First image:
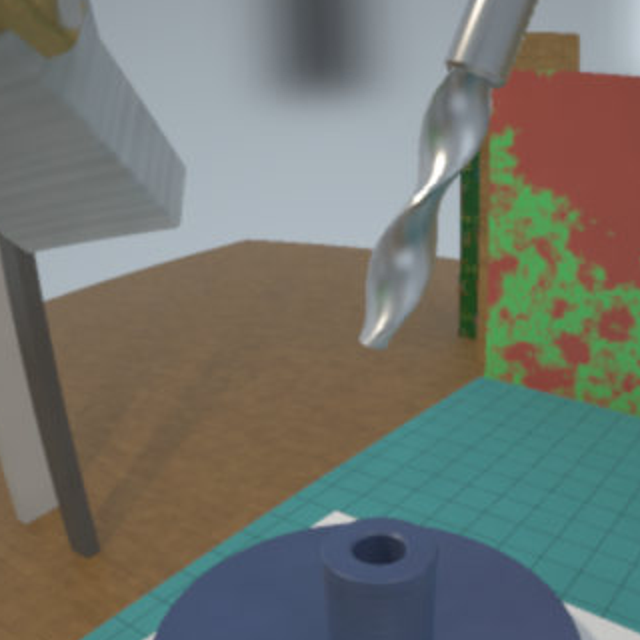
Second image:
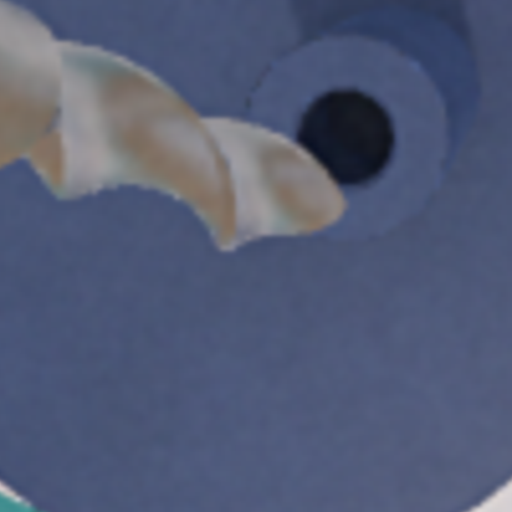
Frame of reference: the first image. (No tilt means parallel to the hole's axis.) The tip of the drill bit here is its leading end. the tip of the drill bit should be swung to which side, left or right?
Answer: right

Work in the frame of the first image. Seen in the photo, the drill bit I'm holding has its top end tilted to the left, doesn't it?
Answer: No

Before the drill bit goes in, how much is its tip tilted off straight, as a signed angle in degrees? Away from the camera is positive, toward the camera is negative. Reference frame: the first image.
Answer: -8°

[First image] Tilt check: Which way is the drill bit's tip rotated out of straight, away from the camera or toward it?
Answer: The tip is rotated 8° toward the camera.

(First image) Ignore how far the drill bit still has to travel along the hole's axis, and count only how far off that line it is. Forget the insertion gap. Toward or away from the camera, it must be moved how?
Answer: Away from the camera

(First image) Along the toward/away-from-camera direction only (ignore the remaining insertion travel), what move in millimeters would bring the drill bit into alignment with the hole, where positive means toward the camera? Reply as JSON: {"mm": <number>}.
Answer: {"mm": -1.9}

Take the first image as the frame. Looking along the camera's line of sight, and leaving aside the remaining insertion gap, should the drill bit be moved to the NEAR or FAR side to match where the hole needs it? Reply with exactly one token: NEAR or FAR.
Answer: FAR
